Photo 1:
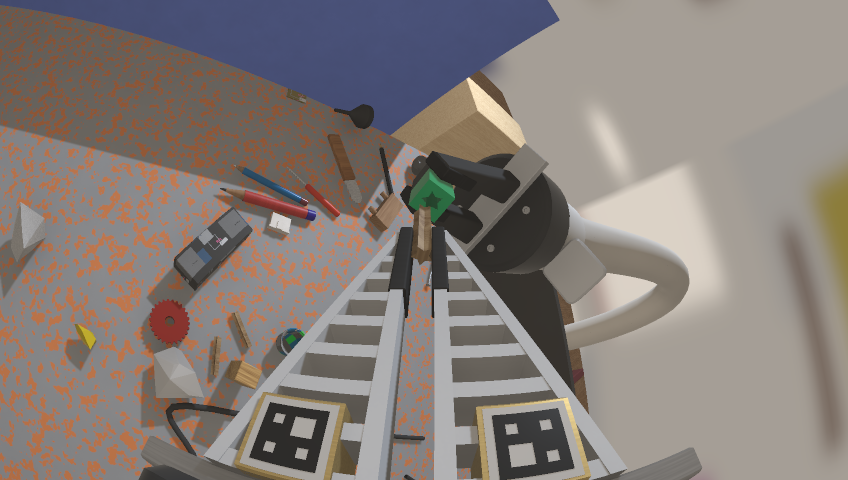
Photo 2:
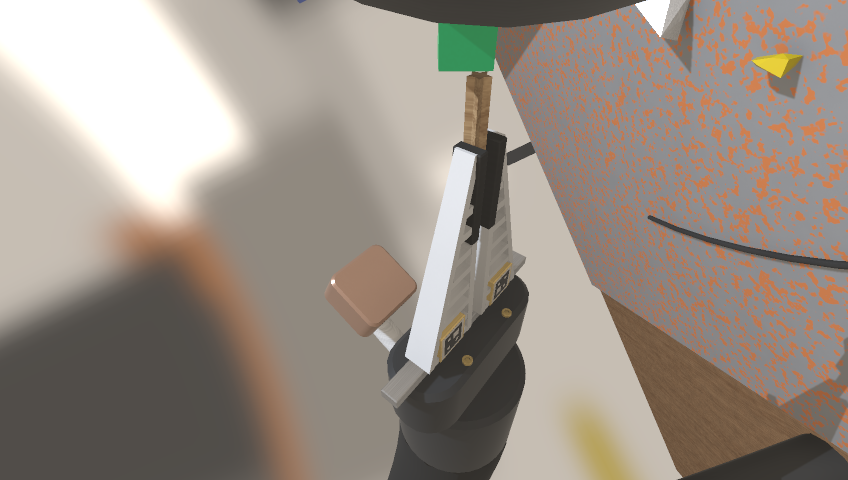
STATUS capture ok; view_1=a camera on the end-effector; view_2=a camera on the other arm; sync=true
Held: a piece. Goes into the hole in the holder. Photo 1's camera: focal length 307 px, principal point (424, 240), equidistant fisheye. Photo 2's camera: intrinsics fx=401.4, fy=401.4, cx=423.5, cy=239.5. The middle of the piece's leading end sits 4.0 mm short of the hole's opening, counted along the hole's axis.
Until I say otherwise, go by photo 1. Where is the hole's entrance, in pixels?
(431, 201)

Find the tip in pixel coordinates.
(423, 211)

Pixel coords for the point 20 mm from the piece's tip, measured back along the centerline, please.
(422, 233)

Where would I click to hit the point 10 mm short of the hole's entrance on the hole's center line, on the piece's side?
(431, 210)

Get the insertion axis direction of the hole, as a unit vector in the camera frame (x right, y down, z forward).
[0.02, -0.47, 0.88]

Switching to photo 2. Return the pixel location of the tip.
(479, 74)

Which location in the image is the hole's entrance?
(464, 62)

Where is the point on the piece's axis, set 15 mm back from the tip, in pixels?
(476, 123)

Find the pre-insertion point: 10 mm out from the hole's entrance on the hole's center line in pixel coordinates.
(462, 96)

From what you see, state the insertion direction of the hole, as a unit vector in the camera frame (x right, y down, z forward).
[-0.01, -0.74, -0.67]

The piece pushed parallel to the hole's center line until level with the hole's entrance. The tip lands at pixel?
(480, 60)

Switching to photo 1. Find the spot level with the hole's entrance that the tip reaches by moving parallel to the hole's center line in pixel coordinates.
(423, 208)

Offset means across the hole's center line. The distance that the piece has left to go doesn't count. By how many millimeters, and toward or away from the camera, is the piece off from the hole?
3 mm away from the camera.

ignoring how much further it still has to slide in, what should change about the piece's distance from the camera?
make it closer

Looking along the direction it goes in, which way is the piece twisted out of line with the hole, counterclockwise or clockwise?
It's twisted 24° counterclockwise out of line.

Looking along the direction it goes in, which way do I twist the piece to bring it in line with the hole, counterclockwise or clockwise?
Twist it 24° clockwise.
